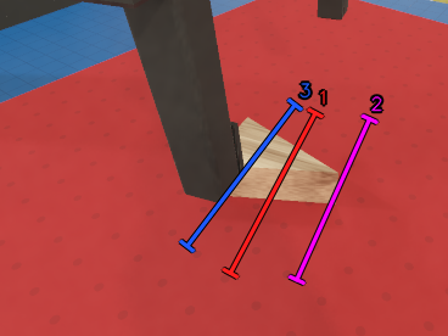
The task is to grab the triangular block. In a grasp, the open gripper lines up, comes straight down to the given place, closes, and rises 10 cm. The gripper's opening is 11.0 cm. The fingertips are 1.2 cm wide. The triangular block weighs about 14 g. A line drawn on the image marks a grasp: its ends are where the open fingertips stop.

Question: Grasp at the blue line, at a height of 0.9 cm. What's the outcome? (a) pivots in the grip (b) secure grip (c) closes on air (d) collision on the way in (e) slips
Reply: b
